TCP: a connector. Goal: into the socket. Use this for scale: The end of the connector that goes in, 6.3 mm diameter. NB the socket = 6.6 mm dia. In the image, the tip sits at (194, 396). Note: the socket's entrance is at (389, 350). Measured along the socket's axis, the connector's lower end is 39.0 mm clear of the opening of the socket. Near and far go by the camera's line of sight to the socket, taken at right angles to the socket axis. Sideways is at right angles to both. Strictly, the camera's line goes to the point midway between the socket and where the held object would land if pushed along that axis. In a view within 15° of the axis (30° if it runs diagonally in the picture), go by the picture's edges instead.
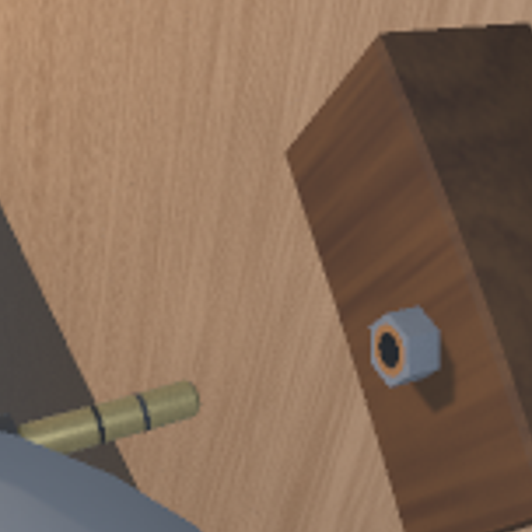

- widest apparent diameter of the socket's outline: 36 px
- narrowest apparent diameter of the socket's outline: 20 px
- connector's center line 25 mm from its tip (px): (47, 438)
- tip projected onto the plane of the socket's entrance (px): (393, 353)
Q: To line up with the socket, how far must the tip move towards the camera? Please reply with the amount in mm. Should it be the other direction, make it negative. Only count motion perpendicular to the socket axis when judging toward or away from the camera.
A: -1.2
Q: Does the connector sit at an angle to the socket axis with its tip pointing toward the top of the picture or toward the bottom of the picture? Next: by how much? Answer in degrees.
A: up, 5.3 degrees
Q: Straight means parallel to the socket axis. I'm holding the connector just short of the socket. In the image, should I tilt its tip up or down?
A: Down
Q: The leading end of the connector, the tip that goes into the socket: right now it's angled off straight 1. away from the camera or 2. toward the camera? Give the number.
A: 2
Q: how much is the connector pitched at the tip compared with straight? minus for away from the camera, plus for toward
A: +4.3°
